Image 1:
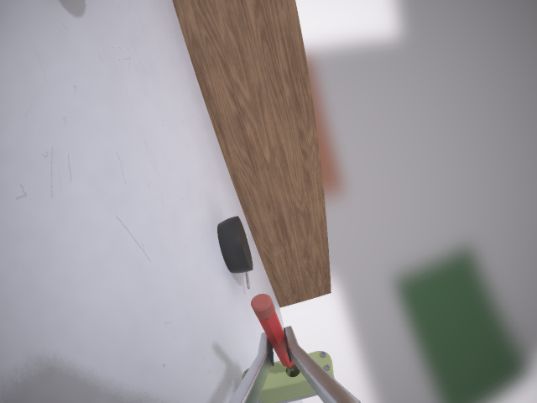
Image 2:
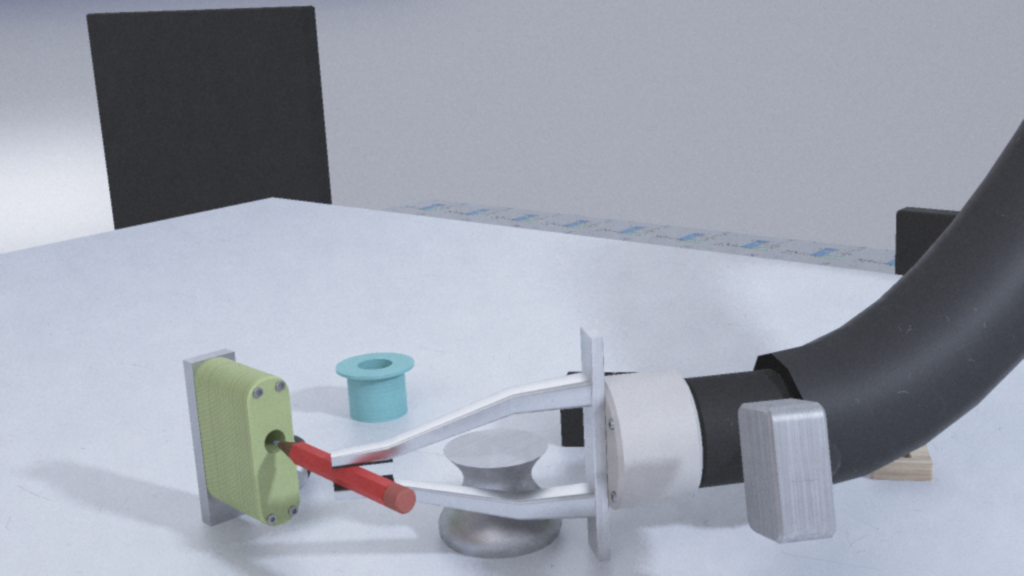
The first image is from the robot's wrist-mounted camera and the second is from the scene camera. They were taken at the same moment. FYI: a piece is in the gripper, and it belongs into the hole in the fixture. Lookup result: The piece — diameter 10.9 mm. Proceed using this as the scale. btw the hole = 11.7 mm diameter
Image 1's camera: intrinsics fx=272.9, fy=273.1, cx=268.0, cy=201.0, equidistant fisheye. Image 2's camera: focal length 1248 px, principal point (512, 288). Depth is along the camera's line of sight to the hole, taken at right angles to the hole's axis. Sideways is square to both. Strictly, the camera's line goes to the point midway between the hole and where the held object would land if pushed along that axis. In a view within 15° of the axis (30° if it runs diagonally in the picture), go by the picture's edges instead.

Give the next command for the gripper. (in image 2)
It's lined up and straight, so guide it straight in.
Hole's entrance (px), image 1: (293, 370)
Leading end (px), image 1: (292, 370)
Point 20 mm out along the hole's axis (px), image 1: (289, 362)
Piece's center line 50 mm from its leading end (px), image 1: (280, 345)
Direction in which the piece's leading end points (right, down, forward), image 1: [0.23, 0.81, 0.54]
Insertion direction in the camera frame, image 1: [0.22, 0.80, 0.56]
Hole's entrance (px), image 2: (274, 441)
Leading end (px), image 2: (274, 441)
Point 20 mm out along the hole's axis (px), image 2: (298, 451)
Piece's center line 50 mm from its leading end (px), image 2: (334, 468)
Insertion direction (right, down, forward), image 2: [-0.68, -0.14, 0.72]
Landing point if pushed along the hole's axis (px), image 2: (274, 441)
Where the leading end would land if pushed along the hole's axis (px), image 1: (292, 370)

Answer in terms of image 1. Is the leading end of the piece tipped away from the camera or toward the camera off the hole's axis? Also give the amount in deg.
Toward, 1 degree
